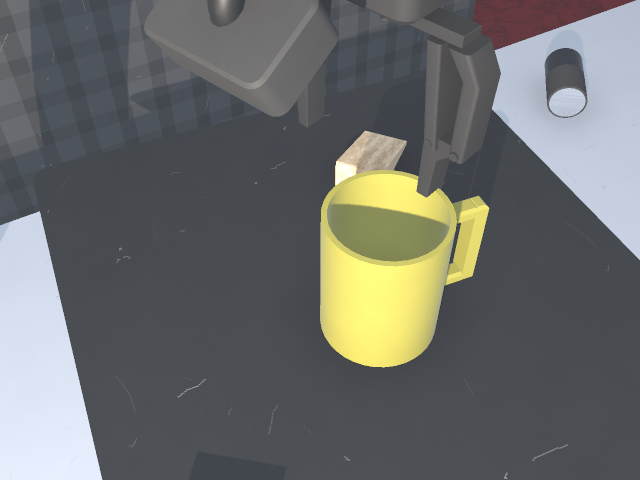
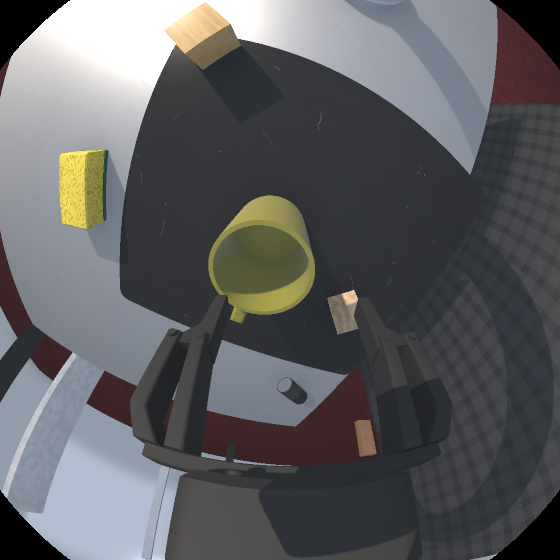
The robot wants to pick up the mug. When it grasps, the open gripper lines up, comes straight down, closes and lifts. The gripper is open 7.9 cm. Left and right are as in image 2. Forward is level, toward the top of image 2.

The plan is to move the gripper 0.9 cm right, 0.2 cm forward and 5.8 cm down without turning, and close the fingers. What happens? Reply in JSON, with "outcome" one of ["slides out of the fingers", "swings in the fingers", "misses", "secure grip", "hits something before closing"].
{"outcome": "secure grip"}
